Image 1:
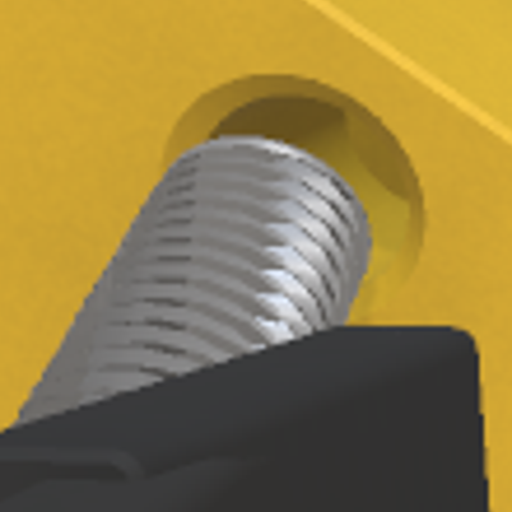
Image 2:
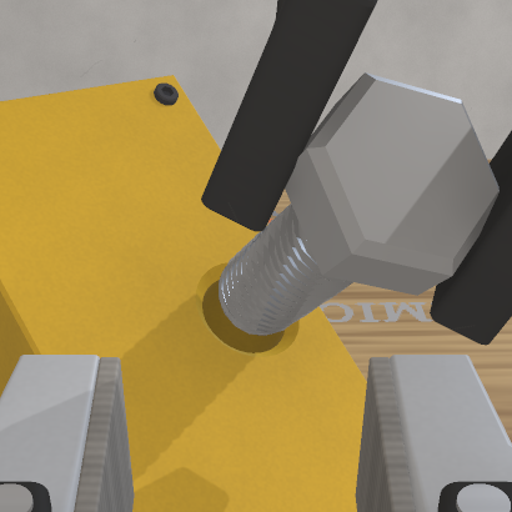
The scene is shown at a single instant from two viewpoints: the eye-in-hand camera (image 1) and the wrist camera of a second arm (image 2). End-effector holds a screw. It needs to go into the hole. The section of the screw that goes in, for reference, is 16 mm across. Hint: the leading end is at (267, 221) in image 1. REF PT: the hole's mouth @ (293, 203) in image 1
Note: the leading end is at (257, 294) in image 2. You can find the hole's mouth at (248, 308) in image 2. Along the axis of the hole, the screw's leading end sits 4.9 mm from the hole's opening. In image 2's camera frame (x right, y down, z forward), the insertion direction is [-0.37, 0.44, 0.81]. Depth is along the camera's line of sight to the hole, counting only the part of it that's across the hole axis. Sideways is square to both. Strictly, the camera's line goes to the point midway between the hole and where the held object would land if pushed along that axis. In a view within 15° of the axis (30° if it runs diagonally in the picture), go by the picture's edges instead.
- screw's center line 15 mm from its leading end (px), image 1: (212, 330)
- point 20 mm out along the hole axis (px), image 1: (177, 269)
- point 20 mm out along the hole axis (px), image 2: (293, 243)
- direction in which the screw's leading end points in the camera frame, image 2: [-0.34, 0.15, 0.93]
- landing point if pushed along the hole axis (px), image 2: (247, 309)
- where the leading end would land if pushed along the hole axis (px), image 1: (292, 206)

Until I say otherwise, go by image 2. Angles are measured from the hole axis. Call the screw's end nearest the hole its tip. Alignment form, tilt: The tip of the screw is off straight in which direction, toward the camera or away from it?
The tip is off straight by 17° away from the camera.

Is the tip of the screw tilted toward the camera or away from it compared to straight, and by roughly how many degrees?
Away from the camera, 17°

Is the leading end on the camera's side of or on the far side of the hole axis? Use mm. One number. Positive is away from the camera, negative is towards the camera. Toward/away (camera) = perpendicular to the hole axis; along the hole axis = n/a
-0.3
